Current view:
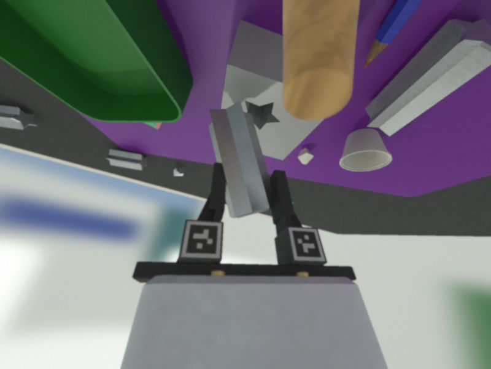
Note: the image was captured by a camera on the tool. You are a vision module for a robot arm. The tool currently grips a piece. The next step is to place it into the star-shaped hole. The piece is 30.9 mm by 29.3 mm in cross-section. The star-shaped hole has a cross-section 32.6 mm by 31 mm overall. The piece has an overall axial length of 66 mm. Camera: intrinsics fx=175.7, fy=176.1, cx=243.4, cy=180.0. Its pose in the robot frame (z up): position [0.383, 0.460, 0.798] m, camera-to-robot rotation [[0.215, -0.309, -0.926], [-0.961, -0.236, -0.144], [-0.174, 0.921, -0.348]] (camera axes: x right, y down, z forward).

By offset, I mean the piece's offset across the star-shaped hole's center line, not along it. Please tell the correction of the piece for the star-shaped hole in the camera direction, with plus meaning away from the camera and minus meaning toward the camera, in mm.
+9.4 mm
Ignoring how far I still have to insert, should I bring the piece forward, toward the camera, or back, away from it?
I should bring it back.
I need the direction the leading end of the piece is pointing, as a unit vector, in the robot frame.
[0.10, 0.44, -0.89]
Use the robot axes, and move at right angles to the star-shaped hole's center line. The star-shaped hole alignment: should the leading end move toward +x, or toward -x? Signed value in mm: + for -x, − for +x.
7.7
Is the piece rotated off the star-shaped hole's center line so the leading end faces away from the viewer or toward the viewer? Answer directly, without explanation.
toward
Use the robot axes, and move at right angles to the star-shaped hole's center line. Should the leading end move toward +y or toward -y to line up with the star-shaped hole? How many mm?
-y, 22.2 mm
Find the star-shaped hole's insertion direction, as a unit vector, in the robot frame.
[0.00, 0.00, -1.00]
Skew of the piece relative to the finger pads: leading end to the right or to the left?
left
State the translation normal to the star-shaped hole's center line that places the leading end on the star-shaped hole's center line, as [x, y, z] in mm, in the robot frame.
[-7.7, -22.2, 0.0]
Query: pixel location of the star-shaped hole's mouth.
[259, 115]
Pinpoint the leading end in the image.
[228, 115]
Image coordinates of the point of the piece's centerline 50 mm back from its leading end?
[246, 187]
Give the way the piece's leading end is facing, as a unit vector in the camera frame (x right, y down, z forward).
[-0.24, -0.96, 0.16]
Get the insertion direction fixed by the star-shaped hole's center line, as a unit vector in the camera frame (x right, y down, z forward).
[0.17, -0.92, 0.35]
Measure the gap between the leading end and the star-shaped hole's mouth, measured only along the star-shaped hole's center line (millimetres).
13.9 mm
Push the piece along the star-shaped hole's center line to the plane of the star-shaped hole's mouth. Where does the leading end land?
[232, 99]
